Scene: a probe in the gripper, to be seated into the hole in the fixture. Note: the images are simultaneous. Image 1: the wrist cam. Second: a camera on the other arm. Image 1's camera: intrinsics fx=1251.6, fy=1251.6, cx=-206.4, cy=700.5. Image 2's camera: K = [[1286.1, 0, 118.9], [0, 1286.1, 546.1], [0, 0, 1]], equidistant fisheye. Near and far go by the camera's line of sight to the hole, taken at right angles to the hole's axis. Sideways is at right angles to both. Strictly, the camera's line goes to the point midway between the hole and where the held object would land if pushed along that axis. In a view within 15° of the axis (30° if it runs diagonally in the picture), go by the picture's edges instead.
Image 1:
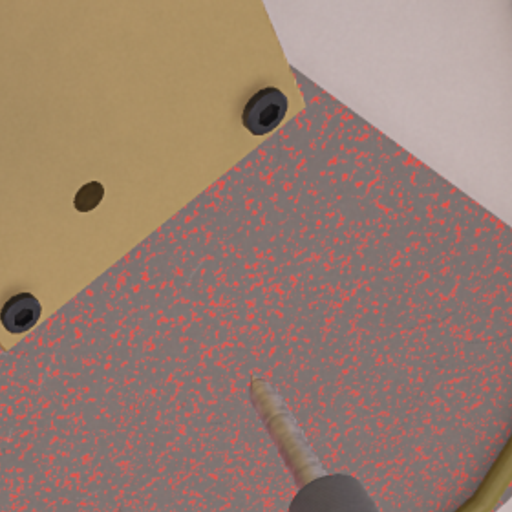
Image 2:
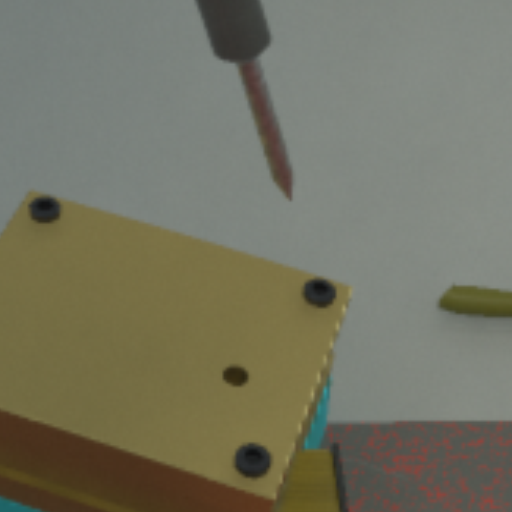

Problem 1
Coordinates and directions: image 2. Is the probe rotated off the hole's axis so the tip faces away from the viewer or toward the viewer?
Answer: away
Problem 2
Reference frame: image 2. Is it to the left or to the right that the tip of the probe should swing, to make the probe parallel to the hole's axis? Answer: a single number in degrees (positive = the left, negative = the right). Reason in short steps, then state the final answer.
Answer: Tip at (290, 199)
30 mm back along its center line: (242, 44)
If it were straight, that would be at (321, 37)
The difference has a component of 76.9 px to the left
At about 7.44 px/mm, that's 76.9 / 7.44 = 10.3 mm
Its rear end leans asin(10.3 / 30) = 20° that way, so its tip points to the right
So: +20
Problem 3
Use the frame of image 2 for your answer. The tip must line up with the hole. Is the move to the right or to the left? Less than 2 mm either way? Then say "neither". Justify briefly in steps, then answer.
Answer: Tip at (290, 199), hole at (235, 375)
Gap along the axis ≈ 41.6 mm
Pushed straight in, it lands at (254, 377)
Its miss has a component of 18.7 px to the right
Scale that way ≈ 5.73 px/mm
Offset = 18.7 / 5.73 = 3.3 mm
So: left
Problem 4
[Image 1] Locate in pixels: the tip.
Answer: (252, 376)
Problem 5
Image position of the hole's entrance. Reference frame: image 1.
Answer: (88, 196)
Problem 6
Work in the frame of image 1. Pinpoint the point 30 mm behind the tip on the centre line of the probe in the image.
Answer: (327, 506)
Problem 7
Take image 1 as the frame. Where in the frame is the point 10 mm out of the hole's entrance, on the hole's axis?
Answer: (120, 233)
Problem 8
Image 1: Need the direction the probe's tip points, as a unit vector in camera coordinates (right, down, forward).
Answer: [0.01, -0.66, 0.75]
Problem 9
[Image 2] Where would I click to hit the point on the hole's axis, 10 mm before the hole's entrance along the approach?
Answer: (242, 337)
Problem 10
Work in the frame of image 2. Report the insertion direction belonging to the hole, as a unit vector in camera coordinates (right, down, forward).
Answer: [-0.05, 0.54, 0.84]
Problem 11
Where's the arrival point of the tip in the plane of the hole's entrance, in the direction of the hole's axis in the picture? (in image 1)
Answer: (104, 205)
